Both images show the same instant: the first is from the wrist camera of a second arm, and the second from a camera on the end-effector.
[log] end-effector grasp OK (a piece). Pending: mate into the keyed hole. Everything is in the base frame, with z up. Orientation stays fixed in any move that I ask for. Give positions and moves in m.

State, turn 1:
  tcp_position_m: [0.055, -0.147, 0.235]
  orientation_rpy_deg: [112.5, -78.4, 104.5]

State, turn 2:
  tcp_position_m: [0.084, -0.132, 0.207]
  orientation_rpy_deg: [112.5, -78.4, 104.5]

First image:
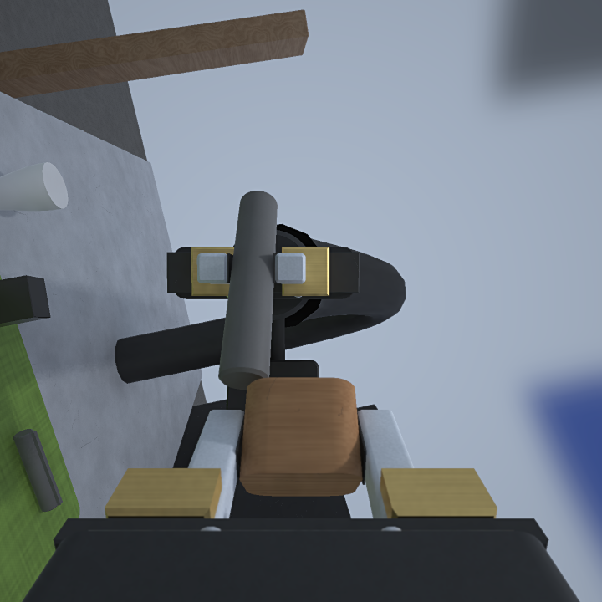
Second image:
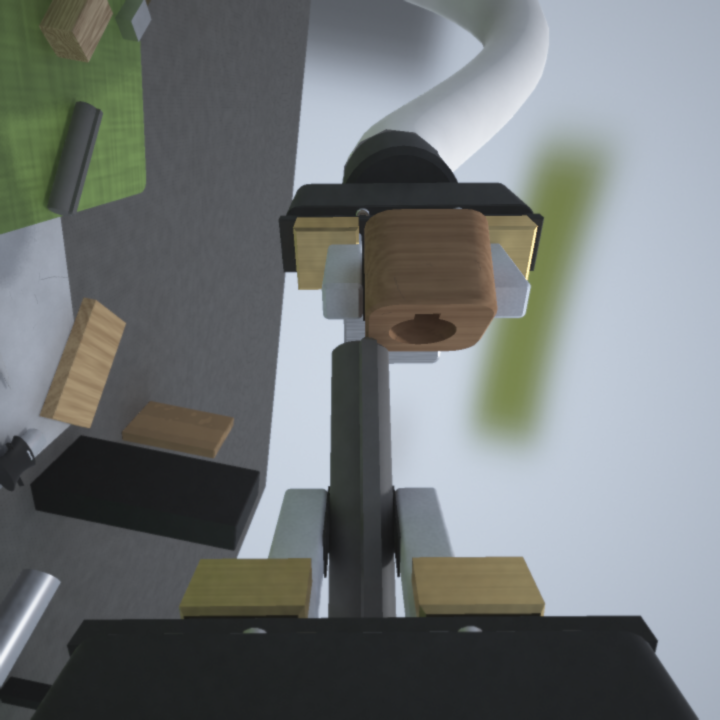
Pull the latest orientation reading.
[112.5, -78.4, 104.5]

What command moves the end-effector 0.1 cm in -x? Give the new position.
[0.083, -0.132, 0.207]
